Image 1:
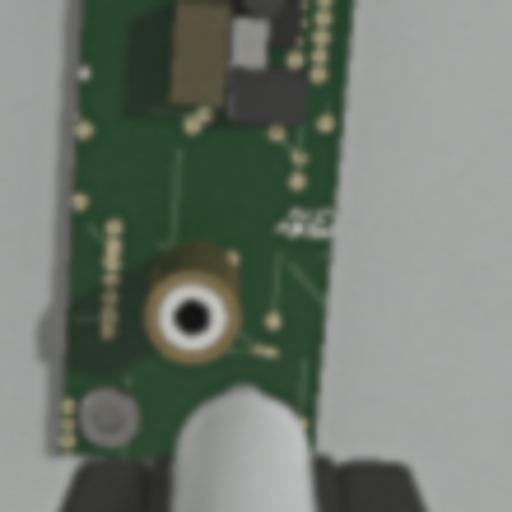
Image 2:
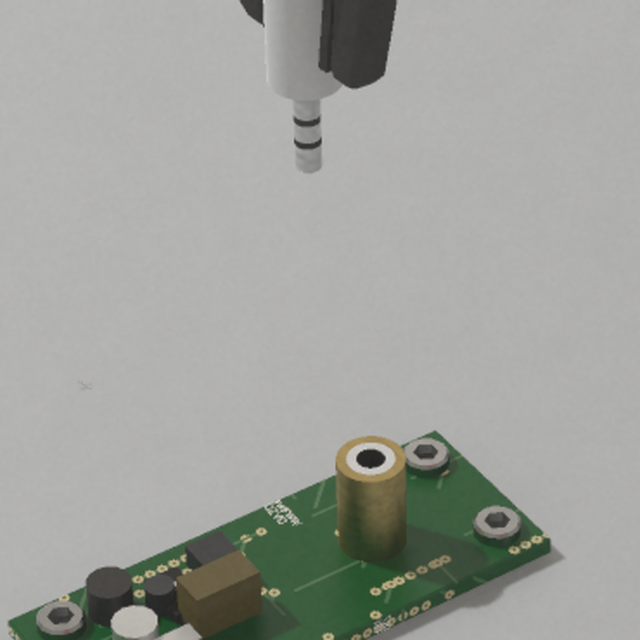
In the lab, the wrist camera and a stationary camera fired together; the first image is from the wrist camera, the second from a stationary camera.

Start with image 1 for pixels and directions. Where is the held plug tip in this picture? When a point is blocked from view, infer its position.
[242, 403]
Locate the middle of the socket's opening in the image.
[192, 317]
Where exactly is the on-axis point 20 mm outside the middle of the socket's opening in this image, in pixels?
[187, 369]
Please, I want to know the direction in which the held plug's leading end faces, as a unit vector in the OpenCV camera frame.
[0.00, -0.33, 0.94]
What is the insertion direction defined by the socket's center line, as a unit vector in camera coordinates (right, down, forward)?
[0.00, -0.33, 0.94]
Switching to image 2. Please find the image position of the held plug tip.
[308, 168]
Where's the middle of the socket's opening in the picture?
[370, 458]
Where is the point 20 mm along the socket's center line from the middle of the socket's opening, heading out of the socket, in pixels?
[368, 346]
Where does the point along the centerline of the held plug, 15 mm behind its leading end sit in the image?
[305, 71]
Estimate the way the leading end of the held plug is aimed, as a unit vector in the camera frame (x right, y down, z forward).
[0.01, 0.75, 0.67]
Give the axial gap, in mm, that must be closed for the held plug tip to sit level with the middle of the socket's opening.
48.7 mm
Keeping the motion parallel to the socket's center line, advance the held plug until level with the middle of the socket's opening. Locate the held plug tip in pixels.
[318, 454]
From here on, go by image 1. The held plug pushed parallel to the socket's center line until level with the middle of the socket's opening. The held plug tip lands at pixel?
[242, 269]
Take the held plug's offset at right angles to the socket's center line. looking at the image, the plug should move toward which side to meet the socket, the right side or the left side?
the left side
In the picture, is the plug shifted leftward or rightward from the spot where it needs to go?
It's shifted rightward.
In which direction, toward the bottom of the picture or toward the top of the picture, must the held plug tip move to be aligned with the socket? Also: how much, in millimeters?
5.1 mm down
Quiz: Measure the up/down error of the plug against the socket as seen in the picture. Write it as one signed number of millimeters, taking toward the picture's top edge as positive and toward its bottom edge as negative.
+5.1 mm
